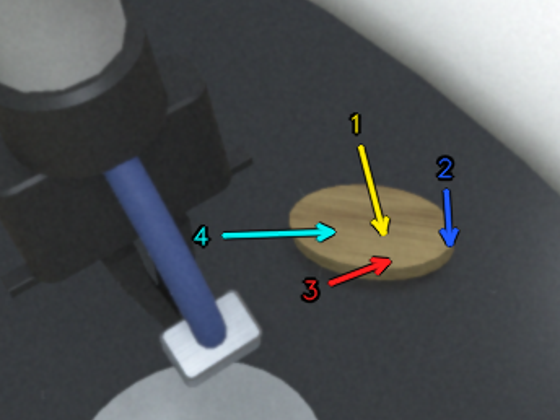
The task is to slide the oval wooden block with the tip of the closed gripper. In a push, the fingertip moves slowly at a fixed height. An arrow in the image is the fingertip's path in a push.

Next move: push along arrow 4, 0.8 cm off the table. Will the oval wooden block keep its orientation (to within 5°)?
Yes.

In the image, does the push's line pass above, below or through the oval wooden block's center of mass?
Through it

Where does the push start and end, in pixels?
From (224, 235) to (332, 231)
